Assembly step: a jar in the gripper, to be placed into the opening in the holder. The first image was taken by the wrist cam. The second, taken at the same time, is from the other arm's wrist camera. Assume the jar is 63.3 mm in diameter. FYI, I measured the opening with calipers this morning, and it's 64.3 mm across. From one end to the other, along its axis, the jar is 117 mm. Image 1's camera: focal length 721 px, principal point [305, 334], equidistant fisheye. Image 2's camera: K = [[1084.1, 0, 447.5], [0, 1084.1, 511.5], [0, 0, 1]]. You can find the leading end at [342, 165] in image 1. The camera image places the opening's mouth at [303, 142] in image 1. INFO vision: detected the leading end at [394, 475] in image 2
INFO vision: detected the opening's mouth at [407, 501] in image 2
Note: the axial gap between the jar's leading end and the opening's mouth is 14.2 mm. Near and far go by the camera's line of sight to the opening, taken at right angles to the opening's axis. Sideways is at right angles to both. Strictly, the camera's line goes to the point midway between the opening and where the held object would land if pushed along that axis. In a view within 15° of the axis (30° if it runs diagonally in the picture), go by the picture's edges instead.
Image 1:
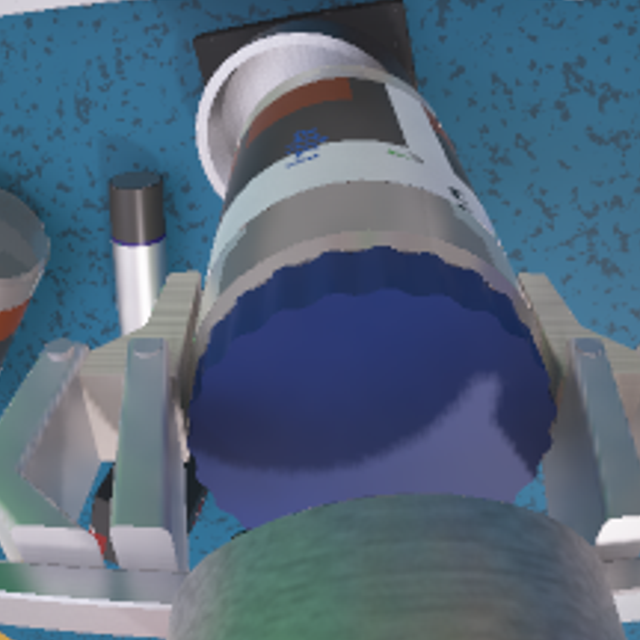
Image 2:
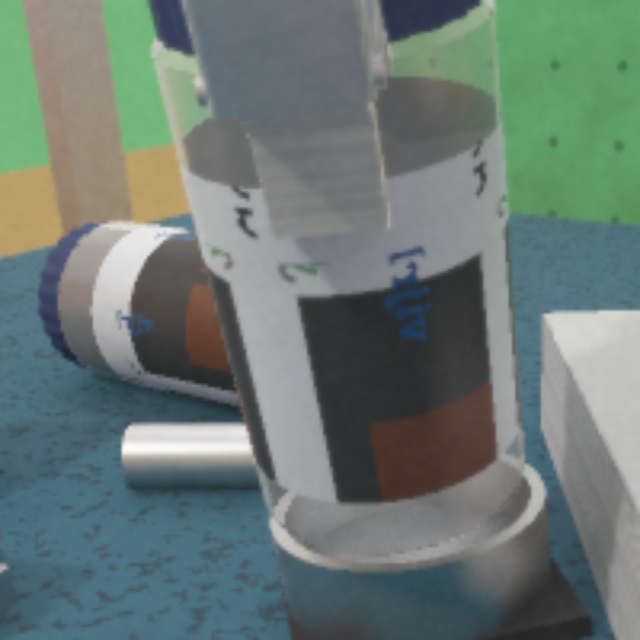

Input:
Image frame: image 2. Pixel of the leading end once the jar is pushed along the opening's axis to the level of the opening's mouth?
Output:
[402, 527]

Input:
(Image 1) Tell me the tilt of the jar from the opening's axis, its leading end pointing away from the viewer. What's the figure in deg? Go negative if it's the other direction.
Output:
4.4

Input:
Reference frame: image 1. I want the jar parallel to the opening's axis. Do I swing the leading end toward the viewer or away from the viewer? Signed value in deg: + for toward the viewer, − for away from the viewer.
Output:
4.4

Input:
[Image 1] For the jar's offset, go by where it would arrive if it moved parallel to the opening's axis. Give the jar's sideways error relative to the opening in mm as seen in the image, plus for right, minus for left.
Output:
+13.6 mm

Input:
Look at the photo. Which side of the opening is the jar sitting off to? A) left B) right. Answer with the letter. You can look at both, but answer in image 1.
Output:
B

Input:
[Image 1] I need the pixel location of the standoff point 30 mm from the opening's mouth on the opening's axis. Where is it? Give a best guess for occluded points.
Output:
[283, 179]

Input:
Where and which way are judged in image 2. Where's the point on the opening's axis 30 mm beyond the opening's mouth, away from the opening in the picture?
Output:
[392, 393]

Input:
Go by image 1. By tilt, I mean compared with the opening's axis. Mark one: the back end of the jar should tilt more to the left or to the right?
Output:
left

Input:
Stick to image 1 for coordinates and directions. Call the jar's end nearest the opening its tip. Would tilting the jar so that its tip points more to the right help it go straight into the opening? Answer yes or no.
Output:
yes

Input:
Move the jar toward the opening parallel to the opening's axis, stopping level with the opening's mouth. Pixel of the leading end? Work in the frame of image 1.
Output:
[348, 148]

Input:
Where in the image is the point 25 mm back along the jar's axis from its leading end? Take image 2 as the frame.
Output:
[380, 387]
